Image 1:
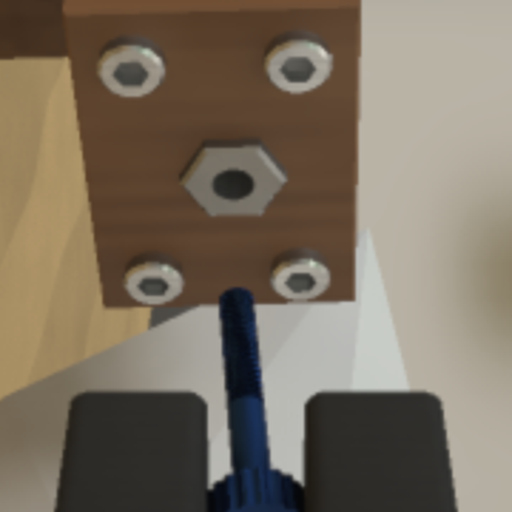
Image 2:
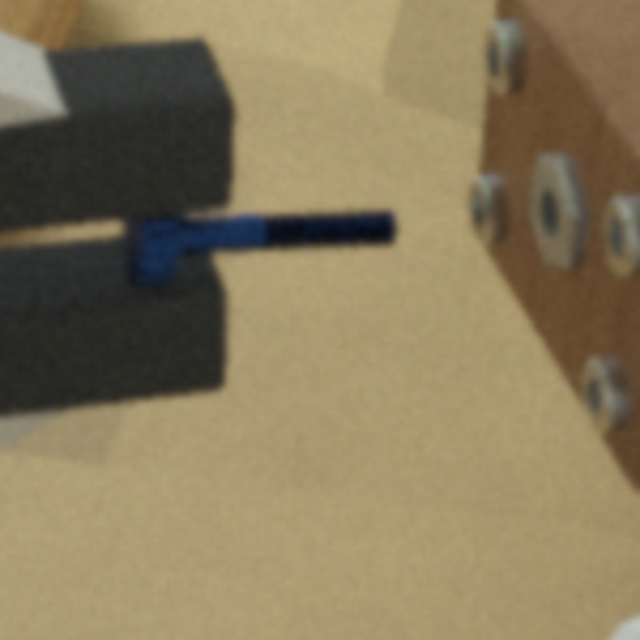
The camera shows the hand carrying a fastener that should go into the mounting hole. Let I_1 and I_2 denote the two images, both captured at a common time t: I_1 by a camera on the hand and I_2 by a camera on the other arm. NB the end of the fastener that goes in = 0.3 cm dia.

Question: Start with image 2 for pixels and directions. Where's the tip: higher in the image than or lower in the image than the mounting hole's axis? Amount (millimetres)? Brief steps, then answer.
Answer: Tip at x=392, y=227, mounting hole at x=549, y=213
Gap along the axis ≈ 12.8 mm
Pushed straight in, it lands at x=549, y=209
Its miss has a component of 3.4 px toward the top of the picture
Scale that way ≈ 12.97 px/mm
Offset = 3.4 / 12.97 = 0.3 mm
=> higher, 0.3 mm
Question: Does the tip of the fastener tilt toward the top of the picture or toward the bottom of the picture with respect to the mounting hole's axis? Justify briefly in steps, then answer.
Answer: Tip at x=392, y=227
20 mm back along its center line: x=137, y=237
If it were straight, that would be at x=137, y=257
The difference has a component of 19.6 px toward the top of the picture
At about 13.54 px/mm, that's 19.6 / 13.54 = 1.4 mm
Its rear end leans asin(1.4 / 20) = 4° that way, so its tip points toward the bottom of the picture
=> down
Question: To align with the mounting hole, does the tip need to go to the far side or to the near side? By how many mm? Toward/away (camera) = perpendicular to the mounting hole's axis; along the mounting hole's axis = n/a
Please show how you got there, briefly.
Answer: Image 2: tip at x=392, y=227, mounting hole at x=549, y=213
Image 1: tip at x=236, y=298, mounting hole at x=233, y=184
Let g be the gap along the axis, d the offset away from image 2's camera, and s the offset downward in image 2
s ≈ -0.3 mm
In image 2 it looks 12.0 mm out along the axis: 0.94 g + 0.35 d = 12.0
In image 1 it looks 9.1 mm out along the axis: 0.72 g - 0.56 d + 0.41 s = 9.1
Solving: g = 12.8 mm, d = 0.0 mm
=> 0.0 mm
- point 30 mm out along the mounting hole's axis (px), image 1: x=231, y=495
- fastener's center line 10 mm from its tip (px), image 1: x=245, y=403
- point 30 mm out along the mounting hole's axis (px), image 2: x=174, y=256
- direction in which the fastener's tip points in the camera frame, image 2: [0.95, -0.07, 0.29]
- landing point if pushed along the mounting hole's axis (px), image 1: x=236, y=184
